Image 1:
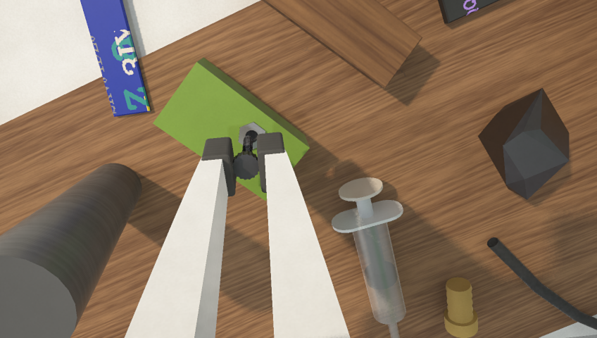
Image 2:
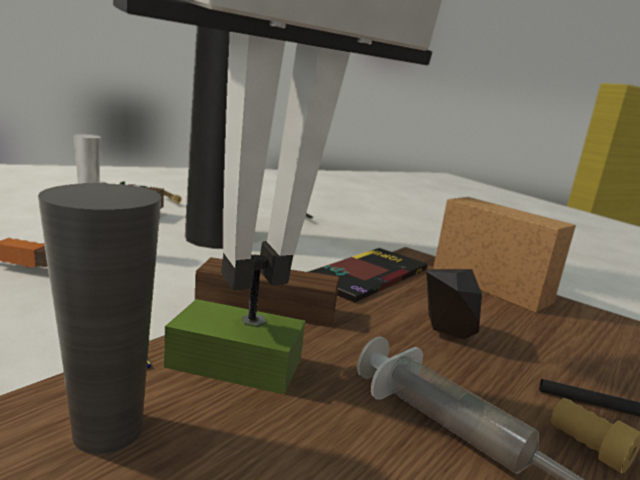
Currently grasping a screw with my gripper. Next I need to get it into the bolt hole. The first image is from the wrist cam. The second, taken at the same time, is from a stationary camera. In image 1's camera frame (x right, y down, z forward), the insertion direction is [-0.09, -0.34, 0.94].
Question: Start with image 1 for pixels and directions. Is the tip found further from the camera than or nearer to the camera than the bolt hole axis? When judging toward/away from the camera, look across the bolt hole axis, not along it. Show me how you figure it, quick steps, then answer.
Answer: Image 1: tip at (248, 139), bolt hole at (251, 136)
Image 2: tip at (251, 319), bolt hole at (253, 319)
Let g be the gap along the axis, d the offset away from image 1's camera, and s the offset to the right in image 1
s ≈ -1.3 mm
In image 1 it looks 1.5 mm out along the axis: 0.27 g + 0.96 d + 0.01 s = 1.5
In image 2 it looks -0.1 mm out along the axis: 0.89 g - 0.44 d + 0.12 s = -0.1
Solving: g = 0.7 mm, d = 1.4 mm
So: Further
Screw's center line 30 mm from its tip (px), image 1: (246, 166)
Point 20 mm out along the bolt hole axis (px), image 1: (250, 150)
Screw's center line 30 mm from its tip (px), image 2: (257, 260)
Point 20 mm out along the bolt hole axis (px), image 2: (256, 280)
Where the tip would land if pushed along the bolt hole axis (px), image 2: (251, 320)
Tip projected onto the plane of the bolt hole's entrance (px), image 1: (248, 139)

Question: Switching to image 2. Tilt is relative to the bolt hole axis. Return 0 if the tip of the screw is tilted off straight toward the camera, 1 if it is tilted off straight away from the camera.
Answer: 1

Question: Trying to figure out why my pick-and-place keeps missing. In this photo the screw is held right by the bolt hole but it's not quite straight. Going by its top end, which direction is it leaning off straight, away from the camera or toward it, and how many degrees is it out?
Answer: Toward the camera, 2°

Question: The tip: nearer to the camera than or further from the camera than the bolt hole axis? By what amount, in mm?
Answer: Nearer, 1.6 mm
